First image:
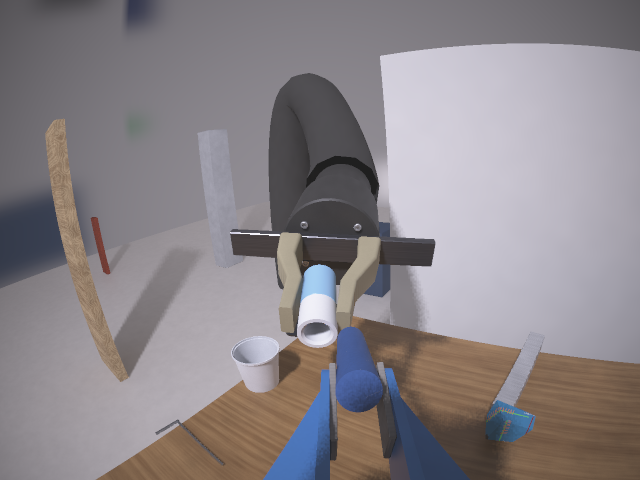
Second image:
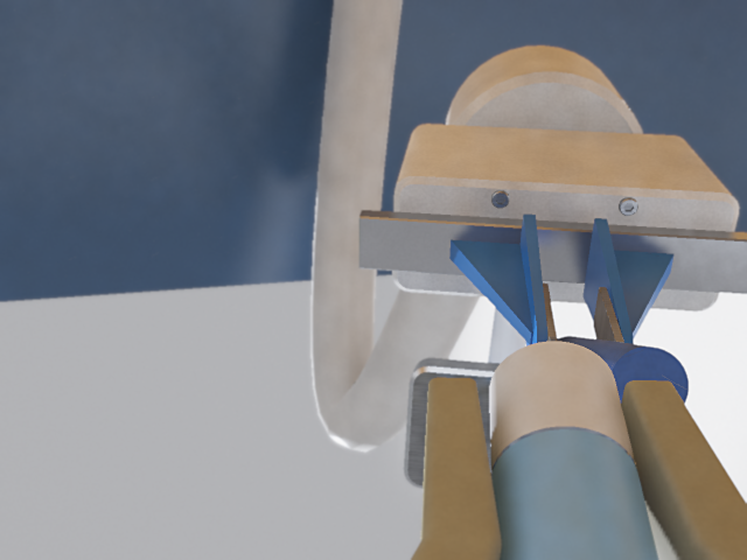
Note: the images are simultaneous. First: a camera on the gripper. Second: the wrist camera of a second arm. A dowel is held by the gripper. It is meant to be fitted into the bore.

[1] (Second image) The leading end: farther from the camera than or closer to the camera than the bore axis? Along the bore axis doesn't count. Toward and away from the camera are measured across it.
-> Farther
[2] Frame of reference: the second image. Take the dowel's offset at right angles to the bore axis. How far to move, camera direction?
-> 5.1 mm toward the camera.
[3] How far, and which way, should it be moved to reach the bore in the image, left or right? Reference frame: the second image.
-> 13.8 mm left
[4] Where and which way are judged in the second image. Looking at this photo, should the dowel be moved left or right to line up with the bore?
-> It should be moved left.
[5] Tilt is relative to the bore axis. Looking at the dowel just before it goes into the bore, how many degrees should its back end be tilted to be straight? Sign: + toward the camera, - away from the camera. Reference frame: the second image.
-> +31°
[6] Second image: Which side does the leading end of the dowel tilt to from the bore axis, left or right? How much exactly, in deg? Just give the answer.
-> 12° right
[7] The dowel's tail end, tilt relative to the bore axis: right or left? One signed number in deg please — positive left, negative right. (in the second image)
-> 12
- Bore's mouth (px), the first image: (317, 334)
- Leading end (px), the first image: (350, 339)
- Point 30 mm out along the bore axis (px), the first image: (314, 388)
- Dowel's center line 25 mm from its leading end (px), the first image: (353, 354)
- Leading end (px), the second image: (649, 385)
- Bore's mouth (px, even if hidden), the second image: (551, 392)
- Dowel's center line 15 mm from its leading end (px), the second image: (623, 377)
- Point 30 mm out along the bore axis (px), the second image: (538, 287)
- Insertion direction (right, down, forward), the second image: [-0.12, 0.50, -0.86]
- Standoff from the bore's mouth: 4.1 mm
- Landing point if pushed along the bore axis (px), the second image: (654, 403)
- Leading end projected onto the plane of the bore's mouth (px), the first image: (350, 333)
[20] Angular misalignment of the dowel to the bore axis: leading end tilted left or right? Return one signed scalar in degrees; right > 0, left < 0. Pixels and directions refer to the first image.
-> 1
